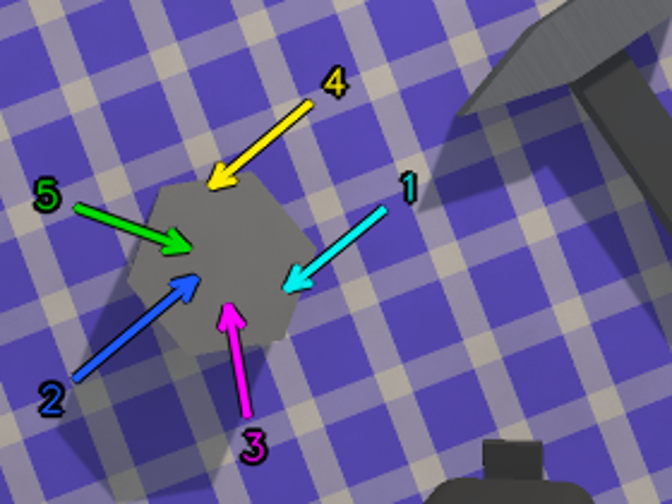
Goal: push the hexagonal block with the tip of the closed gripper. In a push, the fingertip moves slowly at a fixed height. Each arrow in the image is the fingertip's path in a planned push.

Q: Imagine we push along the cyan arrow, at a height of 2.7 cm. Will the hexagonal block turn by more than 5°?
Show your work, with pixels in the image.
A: The push goes from (382, 210) to (288, 287).
In the image, it goes mostly left.
The center of mass is at (220, 261).
The push's line passes below the center of mass.
Pushing left, below the center of mass, turns it clockwise.
Answer: Yes.
